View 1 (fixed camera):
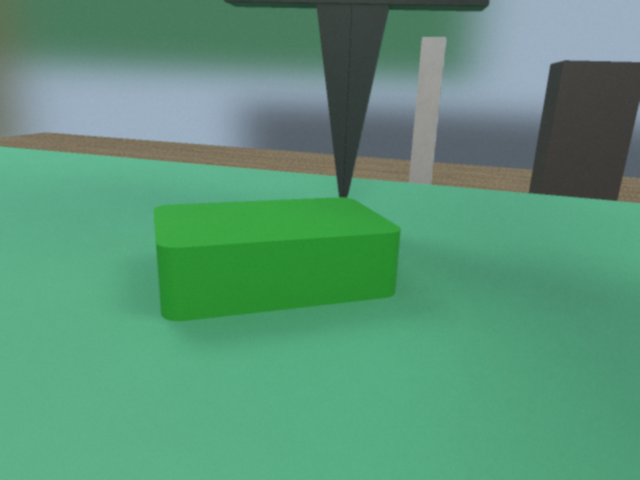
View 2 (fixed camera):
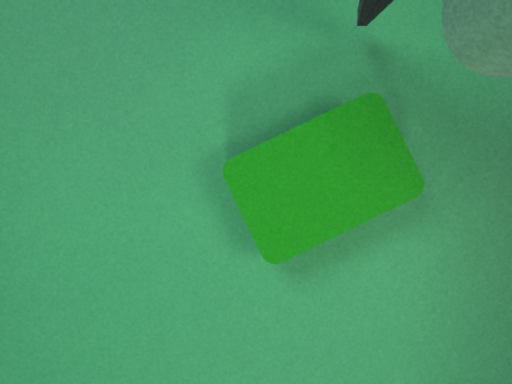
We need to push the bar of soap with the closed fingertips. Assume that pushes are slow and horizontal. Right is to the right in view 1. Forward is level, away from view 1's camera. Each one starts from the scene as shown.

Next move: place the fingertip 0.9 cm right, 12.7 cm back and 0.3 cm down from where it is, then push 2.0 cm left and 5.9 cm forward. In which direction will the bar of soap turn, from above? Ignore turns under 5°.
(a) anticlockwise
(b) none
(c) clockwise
a

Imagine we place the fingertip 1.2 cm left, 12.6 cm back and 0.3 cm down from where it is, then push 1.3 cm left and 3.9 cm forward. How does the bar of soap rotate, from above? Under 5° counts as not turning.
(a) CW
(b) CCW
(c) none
c

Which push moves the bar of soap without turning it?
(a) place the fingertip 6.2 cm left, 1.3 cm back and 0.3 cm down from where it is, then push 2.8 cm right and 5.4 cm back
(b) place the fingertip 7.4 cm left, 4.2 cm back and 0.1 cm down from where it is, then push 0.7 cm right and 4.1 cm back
(a)

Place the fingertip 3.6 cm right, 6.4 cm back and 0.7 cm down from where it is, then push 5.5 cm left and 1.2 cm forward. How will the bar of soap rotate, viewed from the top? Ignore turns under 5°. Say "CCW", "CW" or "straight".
CCW

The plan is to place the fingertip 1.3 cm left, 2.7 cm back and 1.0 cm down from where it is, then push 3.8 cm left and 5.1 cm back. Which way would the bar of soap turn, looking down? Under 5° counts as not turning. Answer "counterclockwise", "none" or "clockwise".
counterclockwise

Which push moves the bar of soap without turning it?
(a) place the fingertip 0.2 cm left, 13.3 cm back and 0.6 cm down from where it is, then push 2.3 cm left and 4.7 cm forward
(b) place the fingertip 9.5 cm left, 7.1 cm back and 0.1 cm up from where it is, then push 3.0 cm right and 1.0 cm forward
(a)

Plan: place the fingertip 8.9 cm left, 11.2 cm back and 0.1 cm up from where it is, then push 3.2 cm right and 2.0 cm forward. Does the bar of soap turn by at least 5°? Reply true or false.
false
